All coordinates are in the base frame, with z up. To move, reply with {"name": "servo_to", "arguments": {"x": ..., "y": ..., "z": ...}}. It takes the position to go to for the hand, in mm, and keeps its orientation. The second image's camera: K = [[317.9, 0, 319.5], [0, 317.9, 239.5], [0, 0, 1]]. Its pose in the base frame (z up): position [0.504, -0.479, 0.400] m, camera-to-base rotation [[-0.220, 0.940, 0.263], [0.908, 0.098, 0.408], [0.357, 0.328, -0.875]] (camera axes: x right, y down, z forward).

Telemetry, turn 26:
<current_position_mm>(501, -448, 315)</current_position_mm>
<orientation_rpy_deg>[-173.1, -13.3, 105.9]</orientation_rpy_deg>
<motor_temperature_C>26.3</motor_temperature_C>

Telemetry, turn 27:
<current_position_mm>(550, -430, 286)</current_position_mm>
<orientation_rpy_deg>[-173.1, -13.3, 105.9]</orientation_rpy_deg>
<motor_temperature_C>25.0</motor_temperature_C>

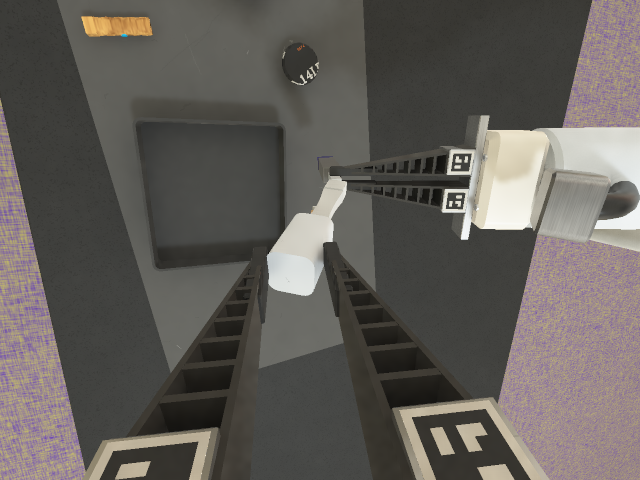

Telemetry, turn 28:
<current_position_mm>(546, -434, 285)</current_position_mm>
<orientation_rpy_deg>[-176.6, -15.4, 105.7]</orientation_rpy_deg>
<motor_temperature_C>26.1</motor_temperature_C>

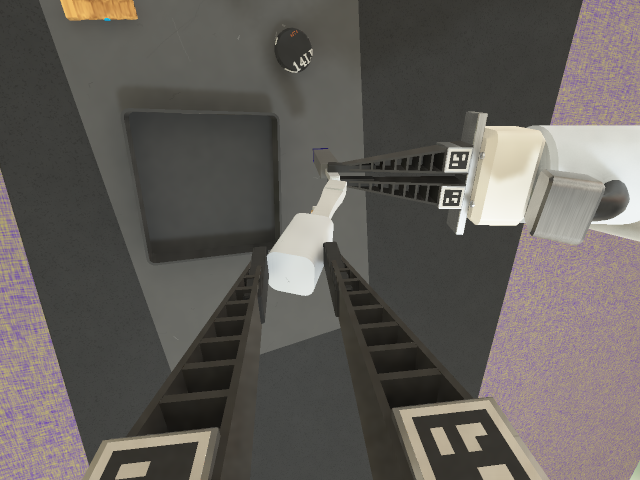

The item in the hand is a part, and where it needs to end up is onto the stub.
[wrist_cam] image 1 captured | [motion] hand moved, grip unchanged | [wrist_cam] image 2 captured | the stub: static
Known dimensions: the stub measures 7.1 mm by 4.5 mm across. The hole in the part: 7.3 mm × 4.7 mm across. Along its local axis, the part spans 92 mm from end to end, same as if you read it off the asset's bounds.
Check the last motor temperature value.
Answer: 26.1 C

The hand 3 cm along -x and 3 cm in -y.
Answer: {"name": "servo_to", "arguments": {"x": 516, "y": -464, "z": 285}}

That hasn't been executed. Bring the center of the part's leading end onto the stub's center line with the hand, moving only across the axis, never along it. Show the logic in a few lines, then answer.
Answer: Now at (546, -434, 285)
Move by (1, 3, 0)
x: 546 + 1 = 547
y: -434 + 3 = -431
z: 285 + 0 = 285
Answer: {"name": "servo_to", "arguments": {"x": 547, "y": -431, "z": 285}}
